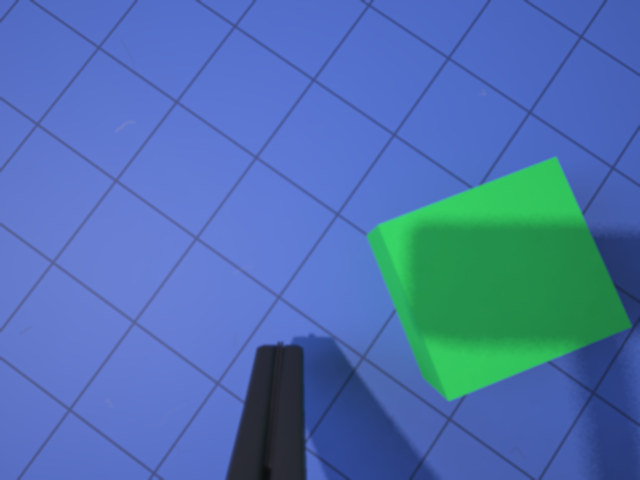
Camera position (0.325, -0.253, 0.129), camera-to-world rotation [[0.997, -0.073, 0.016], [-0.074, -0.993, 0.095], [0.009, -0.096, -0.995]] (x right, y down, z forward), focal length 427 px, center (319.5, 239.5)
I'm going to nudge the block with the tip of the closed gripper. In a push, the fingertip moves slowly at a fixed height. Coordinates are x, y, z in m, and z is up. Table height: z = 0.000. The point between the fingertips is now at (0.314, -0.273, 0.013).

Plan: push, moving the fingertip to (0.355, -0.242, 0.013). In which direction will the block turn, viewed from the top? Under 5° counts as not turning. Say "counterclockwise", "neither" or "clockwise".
clockwise

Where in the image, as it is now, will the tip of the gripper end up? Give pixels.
(421, 232)

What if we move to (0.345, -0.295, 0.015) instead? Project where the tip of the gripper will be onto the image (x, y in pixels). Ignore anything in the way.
(408, 439)
